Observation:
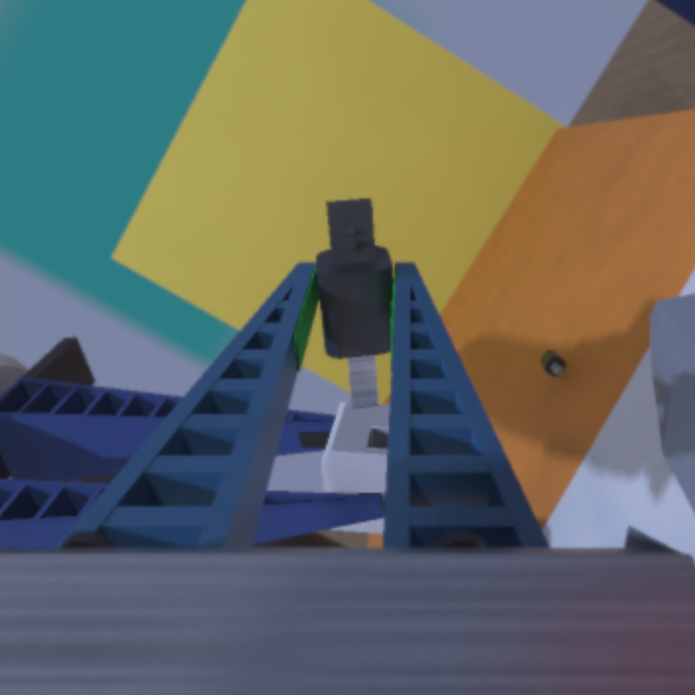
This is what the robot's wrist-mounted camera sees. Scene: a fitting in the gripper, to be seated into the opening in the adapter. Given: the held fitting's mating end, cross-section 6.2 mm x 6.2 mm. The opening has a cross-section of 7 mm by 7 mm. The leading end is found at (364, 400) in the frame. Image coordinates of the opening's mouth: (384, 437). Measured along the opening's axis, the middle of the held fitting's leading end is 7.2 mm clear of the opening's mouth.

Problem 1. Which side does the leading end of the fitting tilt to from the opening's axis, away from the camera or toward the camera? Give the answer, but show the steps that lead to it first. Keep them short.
Leading end at (364, 400)
30 mm back along its center line: (355, 288)
If it were straight, that would be at (359, 290)
The difference has a component of 2.8 px away from the camera
At about 2.11 px/mm, that's 2.8 / 2.11 = 1.3 mm
Its tail end leans asin(1.3 / 30) = 2° that way, so its leading end points toward the camera
Final answer: toward
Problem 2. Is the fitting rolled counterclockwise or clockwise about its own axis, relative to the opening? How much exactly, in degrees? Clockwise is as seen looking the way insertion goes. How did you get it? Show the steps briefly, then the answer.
Across its leading end, its midline runs from (351, 402) to (377, 399)
Matched to the opening, that would run from (351, 400) to (377, 400)
So it's rolled about 15° counterclockwise
Final answer: counterclockwise, 15°
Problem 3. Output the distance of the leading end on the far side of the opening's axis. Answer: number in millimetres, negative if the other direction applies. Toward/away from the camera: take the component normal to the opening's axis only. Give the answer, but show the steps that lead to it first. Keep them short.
Leading end at (364, 400), opening at (384, 437)
Gap along the axis ≈ 7.2 mm
Pushed straight in, it lands at (365, 424)
Its miss has a component of 14.2 px away from the camera
Scale that way ≈ 2.73 px/mm
Offset = 14.2 / 2.73 = 5.2 mm
Final answer: 5.2
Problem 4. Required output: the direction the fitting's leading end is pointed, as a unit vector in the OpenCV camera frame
[0.03, 0.91, 0.41]
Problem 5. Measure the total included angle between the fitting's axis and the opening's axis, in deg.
3°
